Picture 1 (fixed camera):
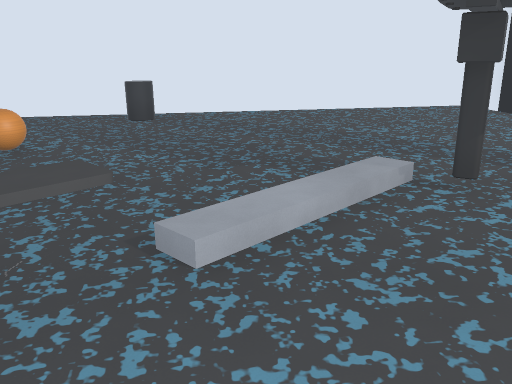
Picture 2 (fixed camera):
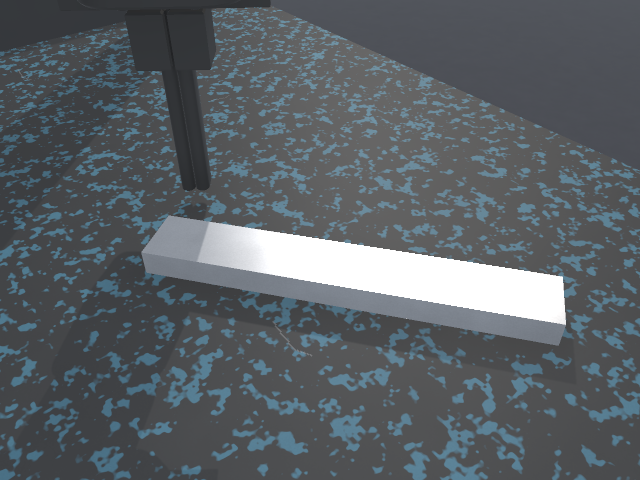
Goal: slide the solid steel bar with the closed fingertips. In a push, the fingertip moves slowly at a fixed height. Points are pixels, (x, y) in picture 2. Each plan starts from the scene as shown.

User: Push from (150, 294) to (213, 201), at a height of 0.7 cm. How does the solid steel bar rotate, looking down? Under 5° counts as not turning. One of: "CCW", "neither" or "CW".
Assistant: CW

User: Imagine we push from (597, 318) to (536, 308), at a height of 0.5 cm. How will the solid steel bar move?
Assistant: It slides along with almost no turn.

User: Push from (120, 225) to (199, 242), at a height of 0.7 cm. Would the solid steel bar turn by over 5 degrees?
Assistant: No.

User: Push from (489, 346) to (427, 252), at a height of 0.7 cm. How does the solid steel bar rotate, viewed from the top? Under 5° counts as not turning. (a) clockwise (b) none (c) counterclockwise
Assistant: c

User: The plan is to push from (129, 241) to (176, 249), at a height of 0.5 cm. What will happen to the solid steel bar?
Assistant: It slides along with almost no turn.
